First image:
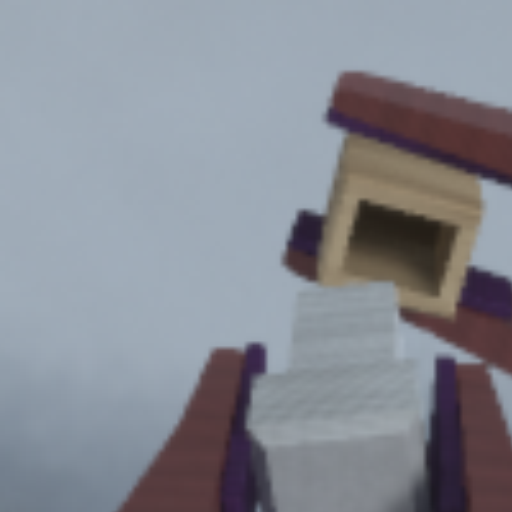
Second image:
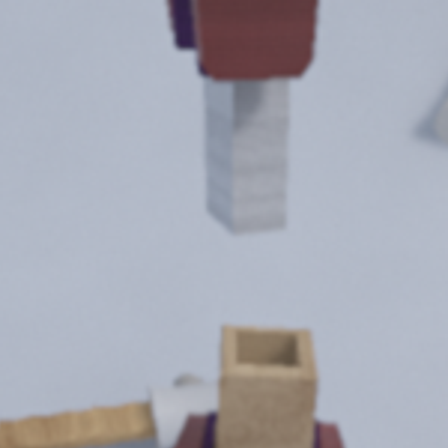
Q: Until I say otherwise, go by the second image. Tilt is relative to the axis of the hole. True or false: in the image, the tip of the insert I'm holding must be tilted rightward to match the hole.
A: False

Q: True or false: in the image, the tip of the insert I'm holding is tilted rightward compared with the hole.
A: True

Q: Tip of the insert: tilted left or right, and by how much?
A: Right by 2°

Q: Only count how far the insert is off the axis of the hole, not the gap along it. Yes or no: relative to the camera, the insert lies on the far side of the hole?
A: Yes

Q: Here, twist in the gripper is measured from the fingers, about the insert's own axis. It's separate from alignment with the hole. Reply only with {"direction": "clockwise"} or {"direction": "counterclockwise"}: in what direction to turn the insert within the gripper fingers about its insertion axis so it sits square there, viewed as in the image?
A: {"direction": "clockwise"}

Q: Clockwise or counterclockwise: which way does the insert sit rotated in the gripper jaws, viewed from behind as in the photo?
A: Counterclockwise

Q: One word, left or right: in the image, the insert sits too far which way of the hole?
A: left

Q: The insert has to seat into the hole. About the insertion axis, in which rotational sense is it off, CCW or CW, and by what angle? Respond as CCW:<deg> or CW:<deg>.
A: CCW:22
